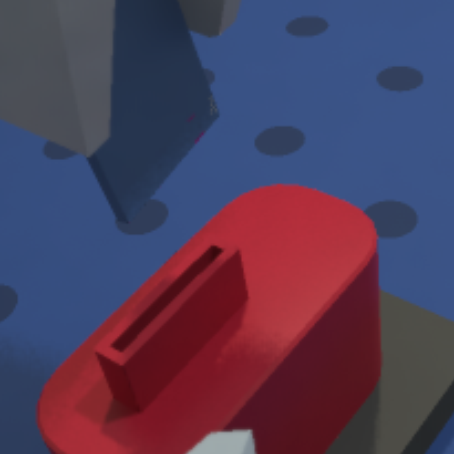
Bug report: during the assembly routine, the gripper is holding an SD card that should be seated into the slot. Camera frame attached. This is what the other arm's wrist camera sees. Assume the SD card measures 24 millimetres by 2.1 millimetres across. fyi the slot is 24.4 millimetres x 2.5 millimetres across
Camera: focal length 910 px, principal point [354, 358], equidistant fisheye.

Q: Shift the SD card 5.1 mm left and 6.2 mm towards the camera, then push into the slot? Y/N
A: No. Swing the SD card's top 9° right and 3° towards the camera, pivoting on its leading end. Twist it 7° clockwise, as seen from its top. Then make that move, and push it straight in.
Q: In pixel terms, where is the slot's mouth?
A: [168, 295]
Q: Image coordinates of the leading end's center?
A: [171, 166]
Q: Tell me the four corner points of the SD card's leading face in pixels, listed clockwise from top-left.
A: [209, 115], [220, 116], [130, 224], [118, 222]
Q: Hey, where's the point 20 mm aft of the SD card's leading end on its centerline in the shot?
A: [122, 50]
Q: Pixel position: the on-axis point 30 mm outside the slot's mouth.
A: [125, 136]
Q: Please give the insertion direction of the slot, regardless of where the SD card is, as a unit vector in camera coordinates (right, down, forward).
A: [0.04, 0.63, 0.77]
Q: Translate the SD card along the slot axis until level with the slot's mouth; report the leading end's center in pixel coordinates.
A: [193, 260]
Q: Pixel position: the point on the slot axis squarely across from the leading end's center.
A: [142, 201]
